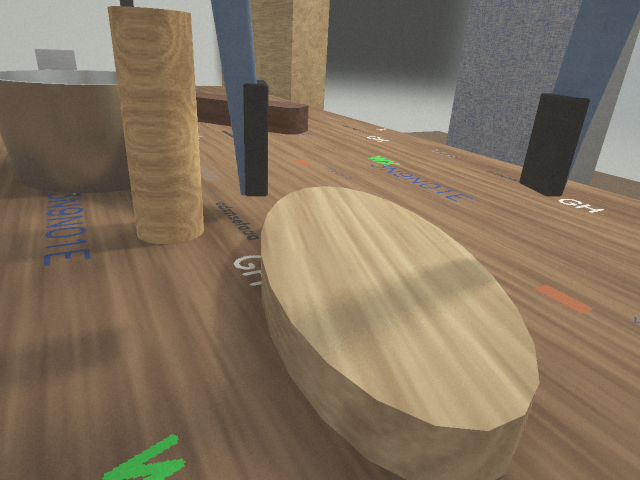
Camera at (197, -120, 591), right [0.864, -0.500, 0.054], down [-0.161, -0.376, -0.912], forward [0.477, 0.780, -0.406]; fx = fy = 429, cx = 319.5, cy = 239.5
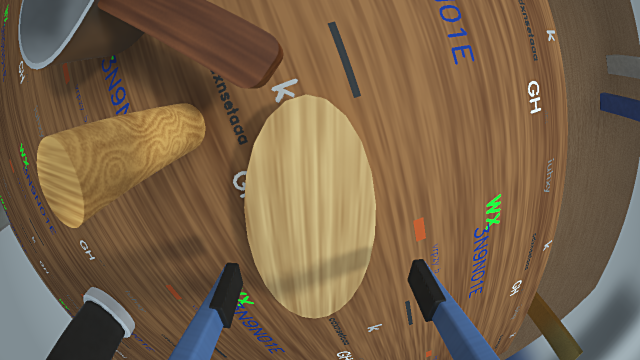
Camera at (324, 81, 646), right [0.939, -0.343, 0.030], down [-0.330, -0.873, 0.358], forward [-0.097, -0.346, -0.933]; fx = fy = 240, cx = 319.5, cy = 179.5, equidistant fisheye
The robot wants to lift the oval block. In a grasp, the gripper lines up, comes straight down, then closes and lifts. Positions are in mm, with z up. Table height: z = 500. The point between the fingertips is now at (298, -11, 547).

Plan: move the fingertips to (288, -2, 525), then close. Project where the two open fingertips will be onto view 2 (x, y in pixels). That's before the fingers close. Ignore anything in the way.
(229, 244) and (381, 244)

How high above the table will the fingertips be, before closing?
25 mm

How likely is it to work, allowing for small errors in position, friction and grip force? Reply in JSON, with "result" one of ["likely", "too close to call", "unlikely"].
{"result": "unlikely"}
